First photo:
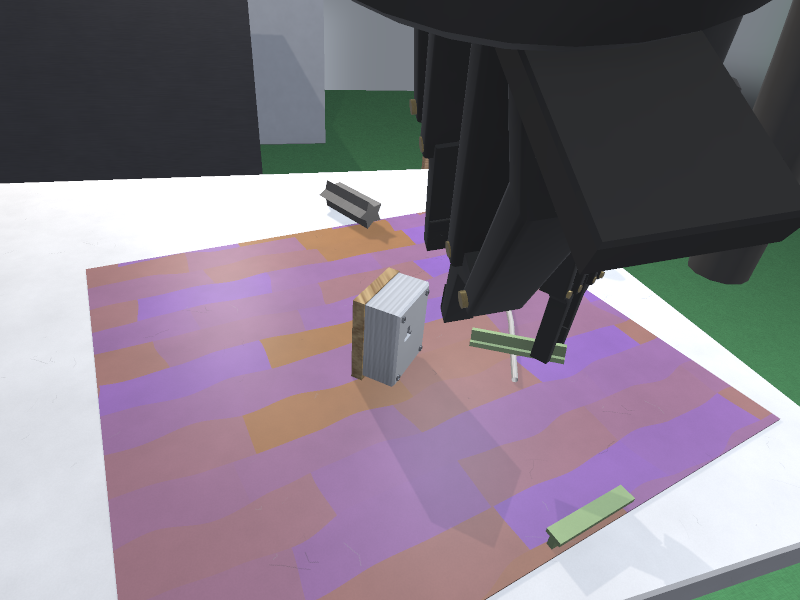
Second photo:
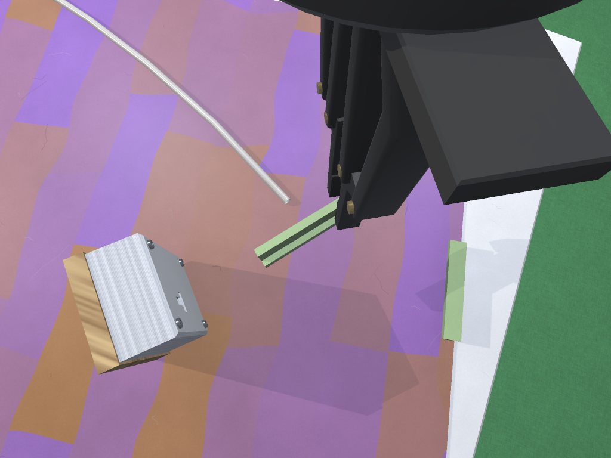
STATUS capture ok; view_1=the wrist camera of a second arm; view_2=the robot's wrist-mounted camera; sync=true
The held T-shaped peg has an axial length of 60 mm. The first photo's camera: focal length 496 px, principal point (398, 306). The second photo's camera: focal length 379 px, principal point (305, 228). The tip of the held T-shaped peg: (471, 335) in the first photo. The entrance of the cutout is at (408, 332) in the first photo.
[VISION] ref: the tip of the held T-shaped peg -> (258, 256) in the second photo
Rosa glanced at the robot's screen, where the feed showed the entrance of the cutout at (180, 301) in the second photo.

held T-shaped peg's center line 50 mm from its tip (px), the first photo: (549, 350)
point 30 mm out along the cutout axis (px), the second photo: (237, 276)
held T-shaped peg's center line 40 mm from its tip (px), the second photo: (329, 213)
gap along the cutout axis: 43.9 mm
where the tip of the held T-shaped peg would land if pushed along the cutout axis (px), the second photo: (170, 294)
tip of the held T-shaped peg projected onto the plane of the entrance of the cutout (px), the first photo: (411, 314)
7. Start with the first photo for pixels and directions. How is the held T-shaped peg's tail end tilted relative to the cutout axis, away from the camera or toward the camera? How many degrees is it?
away, 3 degrees
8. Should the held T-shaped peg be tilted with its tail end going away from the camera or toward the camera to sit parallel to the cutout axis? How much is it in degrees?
toward, 3 degrees
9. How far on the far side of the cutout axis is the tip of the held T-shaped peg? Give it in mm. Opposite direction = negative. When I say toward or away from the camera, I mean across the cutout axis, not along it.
-6.6
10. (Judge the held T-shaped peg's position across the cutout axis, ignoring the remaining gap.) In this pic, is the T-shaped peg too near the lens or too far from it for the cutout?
Too near
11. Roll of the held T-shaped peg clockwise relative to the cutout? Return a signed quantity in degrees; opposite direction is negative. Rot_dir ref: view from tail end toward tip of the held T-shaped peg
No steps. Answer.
10
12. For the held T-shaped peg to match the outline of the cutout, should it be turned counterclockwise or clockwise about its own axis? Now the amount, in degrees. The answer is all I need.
counterclockwise, 10 degrees
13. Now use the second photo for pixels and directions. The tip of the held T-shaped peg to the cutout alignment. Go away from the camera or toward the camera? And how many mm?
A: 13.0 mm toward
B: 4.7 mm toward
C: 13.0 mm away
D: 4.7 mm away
C
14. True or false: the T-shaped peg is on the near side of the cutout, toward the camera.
True
